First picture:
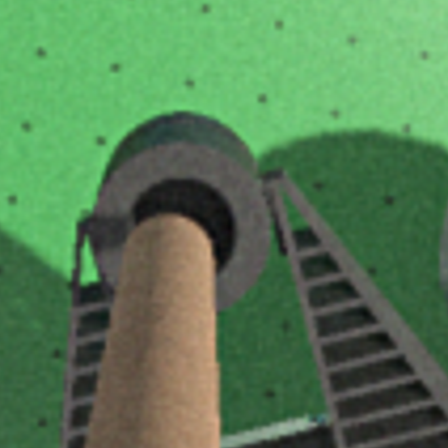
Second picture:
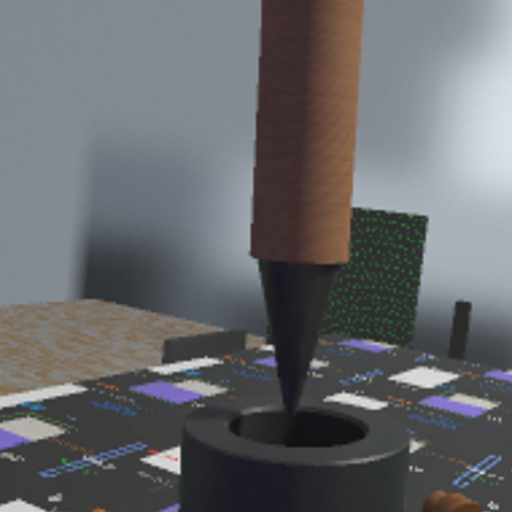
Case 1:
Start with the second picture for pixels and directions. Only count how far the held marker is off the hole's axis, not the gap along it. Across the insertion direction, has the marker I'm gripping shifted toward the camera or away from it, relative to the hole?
It has shifted away from the camera.
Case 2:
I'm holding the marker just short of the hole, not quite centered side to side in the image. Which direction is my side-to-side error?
Leftward.
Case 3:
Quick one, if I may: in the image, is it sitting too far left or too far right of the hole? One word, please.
left
